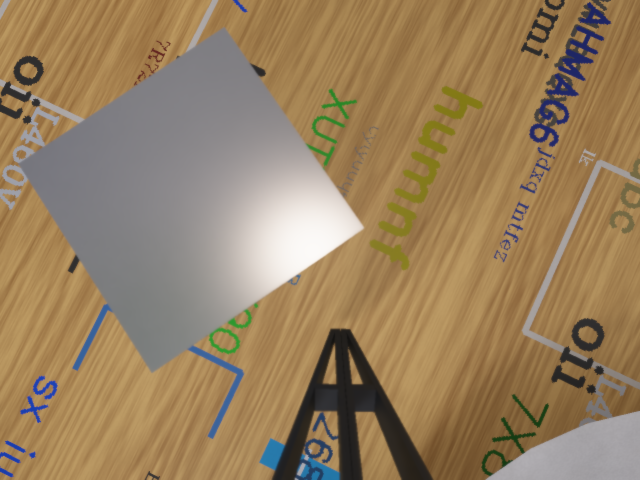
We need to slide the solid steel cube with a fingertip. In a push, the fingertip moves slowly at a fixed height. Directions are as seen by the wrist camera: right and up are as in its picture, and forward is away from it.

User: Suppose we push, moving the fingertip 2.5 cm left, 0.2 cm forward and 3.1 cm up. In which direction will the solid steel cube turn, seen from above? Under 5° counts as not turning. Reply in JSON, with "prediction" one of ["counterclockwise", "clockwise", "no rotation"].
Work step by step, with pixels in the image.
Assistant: The push goes from (340, 333) to (272, 248).
In the image, it goes mostly up.
The center of mass is at (226, 212). Projected to the push's height, it's at (244, 220).
The push's line passes through the center of mass.
Pushing up, through the center of mass, slides it with almost no turn.
Answer: {"prediction": "no rotation"}

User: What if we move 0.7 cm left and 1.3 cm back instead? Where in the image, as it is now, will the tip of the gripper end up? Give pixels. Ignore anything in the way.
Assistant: (319, 344)

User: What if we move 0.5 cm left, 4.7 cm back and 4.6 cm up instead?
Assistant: (330, 184)

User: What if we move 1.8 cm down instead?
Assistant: (340, 382)

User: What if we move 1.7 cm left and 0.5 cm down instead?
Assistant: (293, 347)

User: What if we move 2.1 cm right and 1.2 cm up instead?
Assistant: (399, 300)
